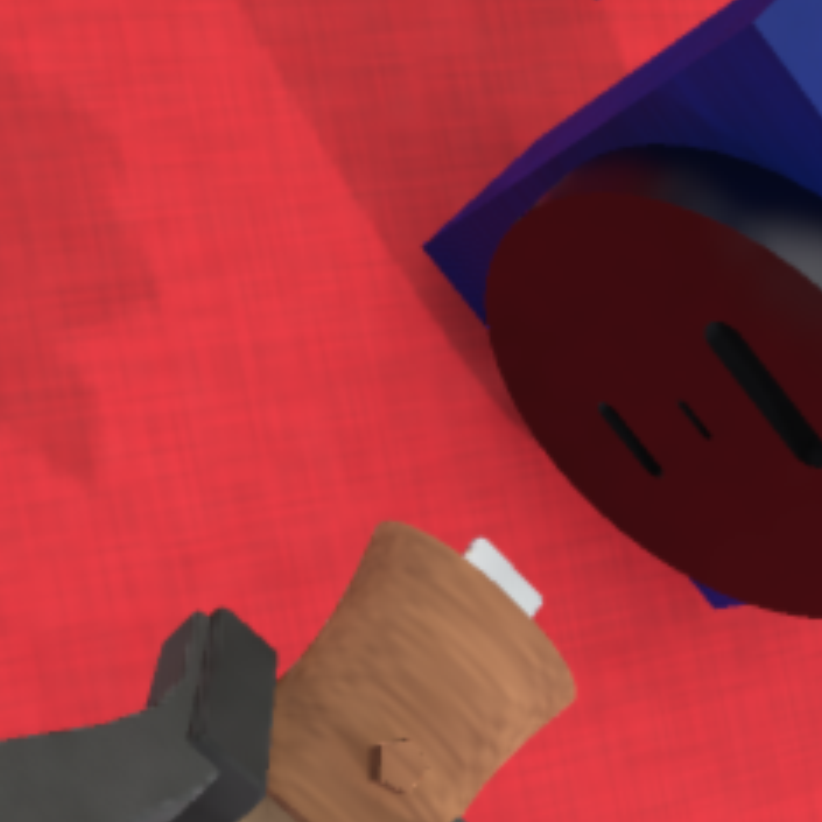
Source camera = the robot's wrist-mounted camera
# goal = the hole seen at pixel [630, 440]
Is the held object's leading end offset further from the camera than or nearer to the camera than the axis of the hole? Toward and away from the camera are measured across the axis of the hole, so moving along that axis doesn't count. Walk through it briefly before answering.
Tip at [510, 569], hole at [630, 440]
Gap along the axis ≈ 30.1 mm
Pushed straight in, it lands at [677, 392]
Its miss has a component of 66.9 px nearer to the camera
Scale that way ≈ 4.8 px/mm
Offset = 66.9 / 4.8 = 13.9 mm
=> Nearer
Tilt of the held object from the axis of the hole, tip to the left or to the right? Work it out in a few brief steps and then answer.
Tip at [510, 569]
30 mm back along its center line: [345, 783]
If it were straight, that would be at [322, 766]
The difference has a component of 27.8 px to the right
At about 10.07 px/mm, that's 27.8 / 10.07 = 2.8 mm
Its tail end leans asin(2.8 / 30) = 5° that way, so its tip points to the left
=> Left
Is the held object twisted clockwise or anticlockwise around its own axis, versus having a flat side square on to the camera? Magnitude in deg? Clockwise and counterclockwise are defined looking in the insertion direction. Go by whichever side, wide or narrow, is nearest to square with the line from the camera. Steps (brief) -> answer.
Across its tip, its midline runs from [479, 537] to [540, 600]
Square to the camera, that would run from [473, 541] to [546, 596]
So it's rolled about 18° clockwise
=> Clockwise, 18 degrees
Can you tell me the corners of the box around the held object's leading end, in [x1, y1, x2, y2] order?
[475, 536, 544, 601]
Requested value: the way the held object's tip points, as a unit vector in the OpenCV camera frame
[0.60, -0.72, 0.35]
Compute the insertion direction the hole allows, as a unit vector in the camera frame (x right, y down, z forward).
[0.67, -0.67, 0.32]
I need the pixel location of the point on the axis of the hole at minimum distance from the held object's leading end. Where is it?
[473, 607]
